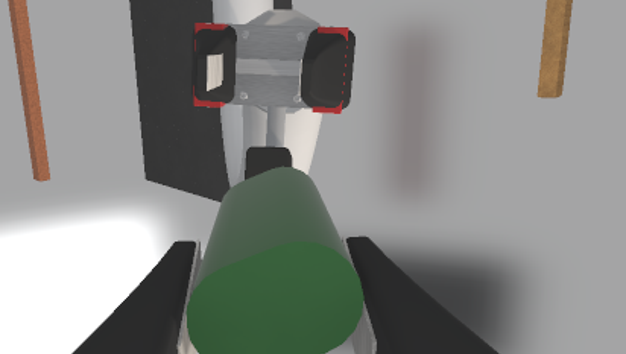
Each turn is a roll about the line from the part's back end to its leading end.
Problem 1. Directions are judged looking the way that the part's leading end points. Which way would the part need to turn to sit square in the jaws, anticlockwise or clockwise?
Clockwise
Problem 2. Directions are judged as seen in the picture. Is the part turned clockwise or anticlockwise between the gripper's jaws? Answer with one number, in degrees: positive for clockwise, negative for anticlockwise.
-21
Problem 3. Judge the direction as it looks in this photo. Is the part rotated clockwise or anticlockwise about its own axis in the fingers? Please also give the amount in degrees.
Anticlockwise, 21°
